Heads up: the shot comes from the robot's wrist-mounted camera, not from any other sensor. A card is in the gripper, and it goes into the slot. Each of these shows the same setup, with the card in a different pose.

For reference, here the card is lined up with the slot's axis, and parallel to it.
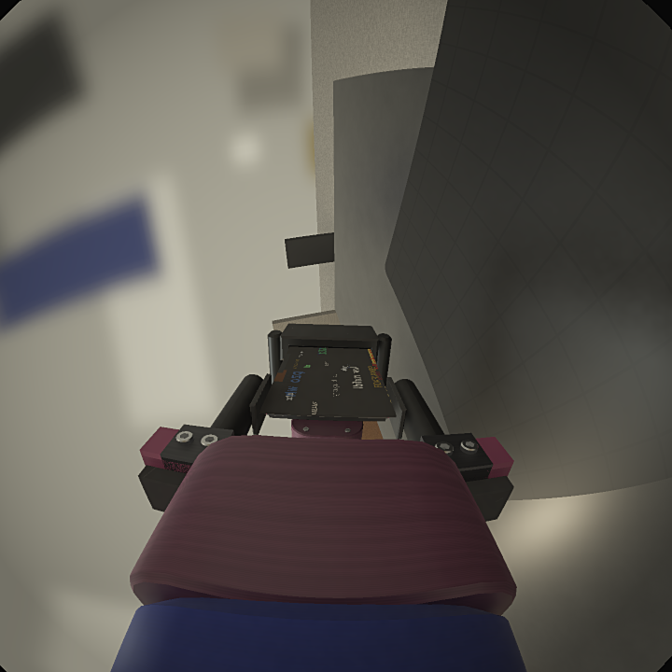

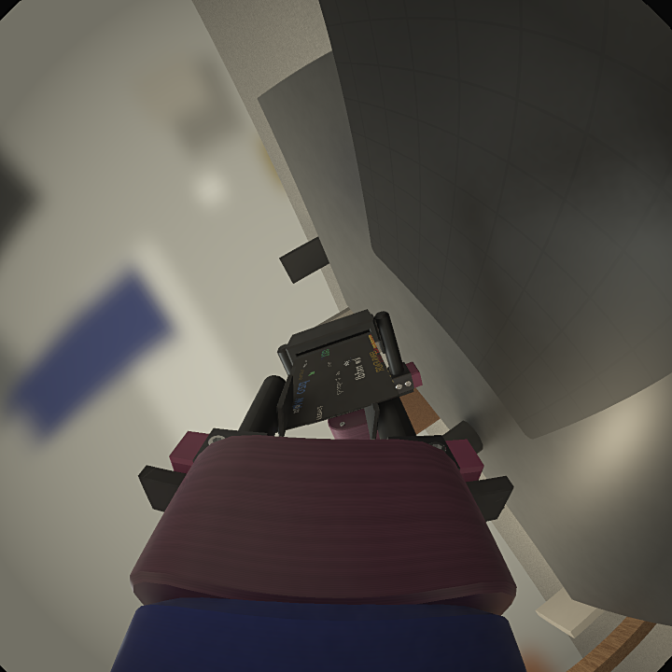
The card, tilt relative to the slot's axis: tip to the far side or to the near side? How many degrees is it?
0°
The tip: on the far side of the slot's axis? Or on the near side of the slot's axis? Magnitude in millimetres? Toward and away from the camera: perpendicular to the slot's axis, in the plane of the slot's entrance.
0 mm
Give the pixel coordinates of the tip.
[332, 347]

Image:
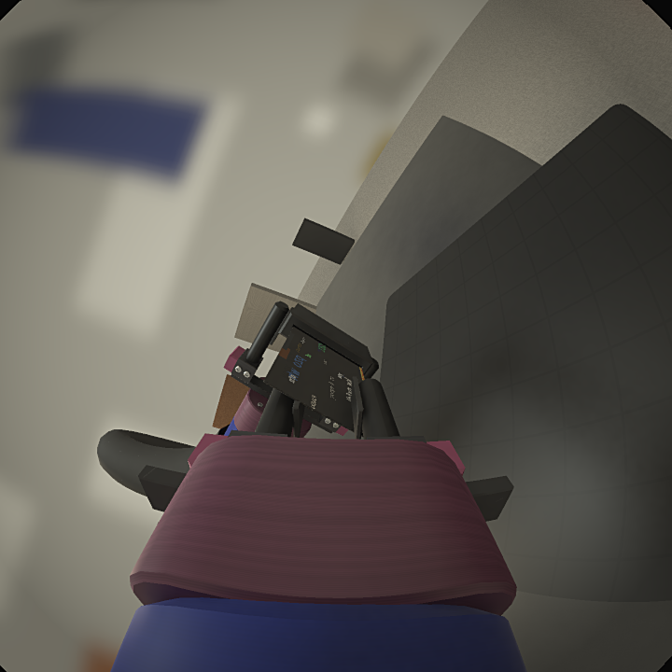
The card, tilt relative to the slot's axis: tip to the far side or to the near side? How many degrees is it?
0°
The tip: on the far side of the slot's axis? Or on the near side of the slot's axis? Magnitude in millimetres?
0 mm
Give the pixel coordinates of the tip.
[327, 348]

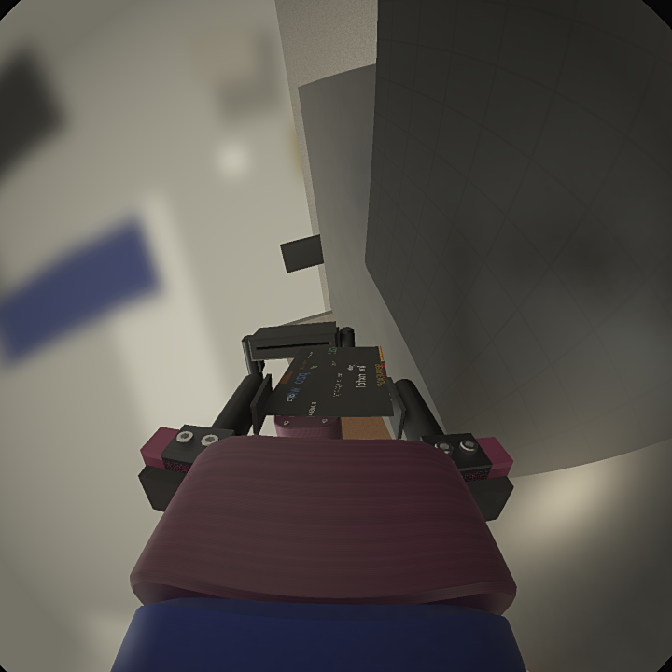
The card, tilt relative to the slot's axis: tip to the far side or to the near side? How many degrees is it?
near side, 2°
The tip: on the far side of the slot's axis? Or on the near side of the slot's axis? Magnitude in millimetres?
near side, 11 mm
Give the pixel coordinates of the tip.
[340, 347]

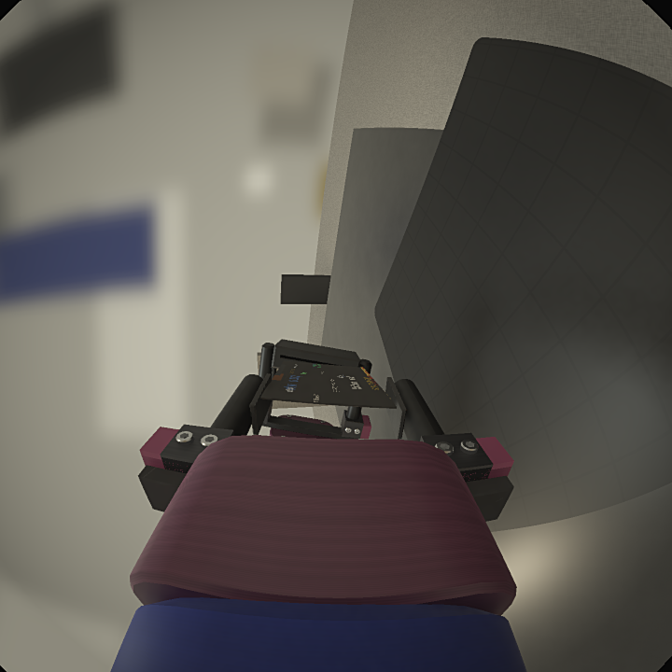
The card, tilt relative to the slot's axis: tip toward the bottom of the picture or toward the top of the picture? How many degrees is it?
down, 2°
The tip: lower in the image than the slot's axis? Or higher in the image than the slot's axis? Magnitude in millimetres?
higher, 3 mm
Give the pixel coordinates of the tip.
[323, 364]

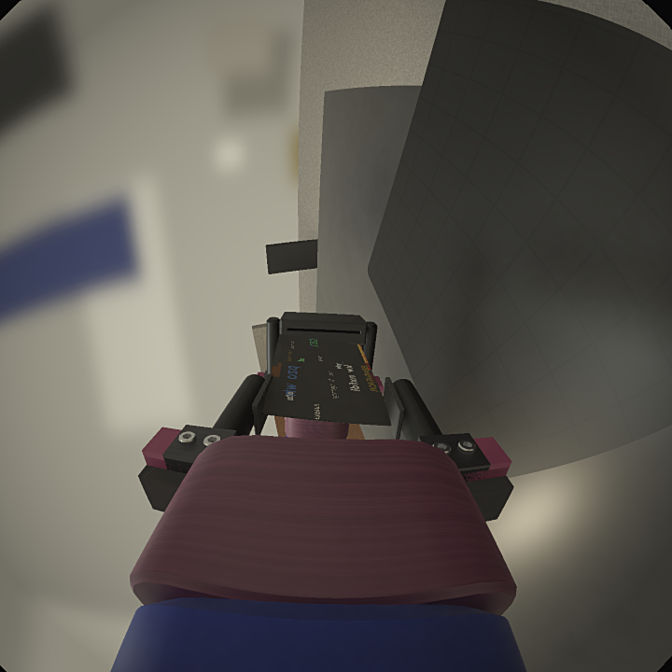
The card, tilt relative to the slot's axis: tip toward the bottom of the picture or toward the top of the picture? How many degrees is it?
up, 7°
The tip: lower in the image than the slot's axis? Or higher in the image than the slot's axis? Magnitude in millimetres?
0 mm
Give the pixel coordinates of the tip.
[320, 340]

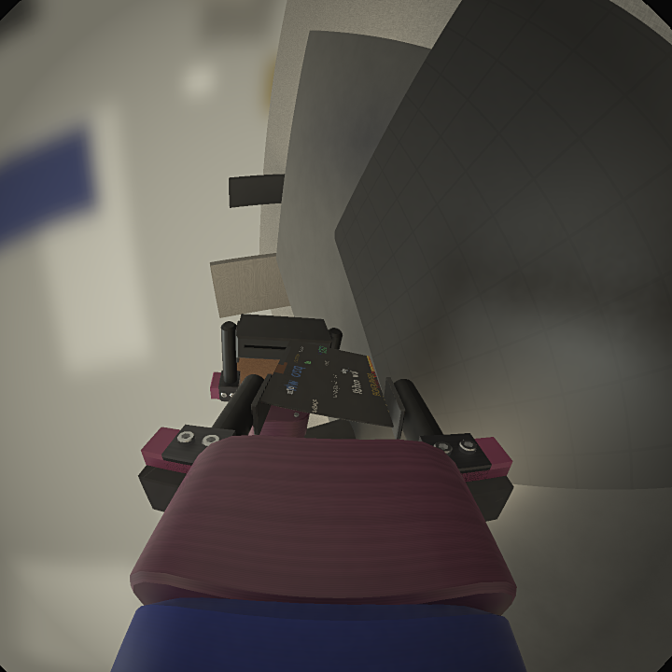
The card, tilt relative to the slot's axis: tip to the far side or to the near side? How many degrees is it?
far side, 14°
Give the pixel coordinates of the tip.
[329, 348]

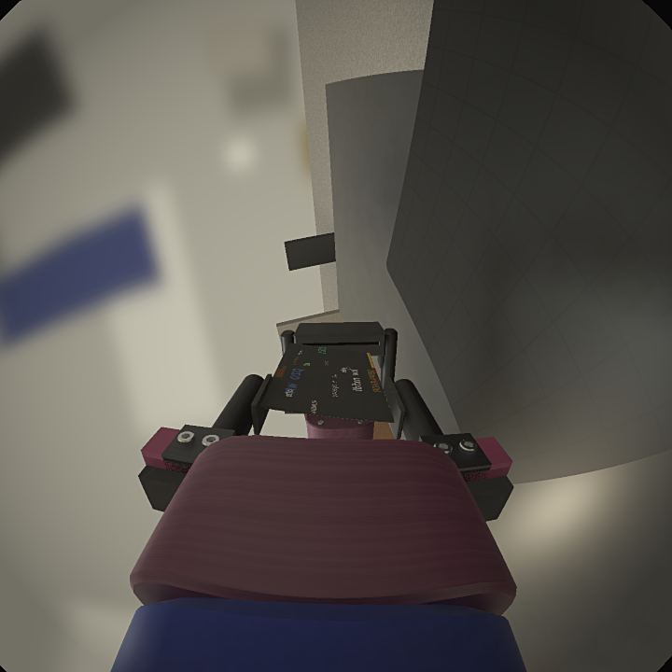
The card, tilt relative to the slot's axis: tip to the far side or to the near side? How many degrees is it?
0°
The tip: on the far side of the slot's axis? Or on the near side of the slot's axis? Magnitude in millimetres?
near side, 1 mm
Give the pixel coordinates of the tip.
[329, 348]
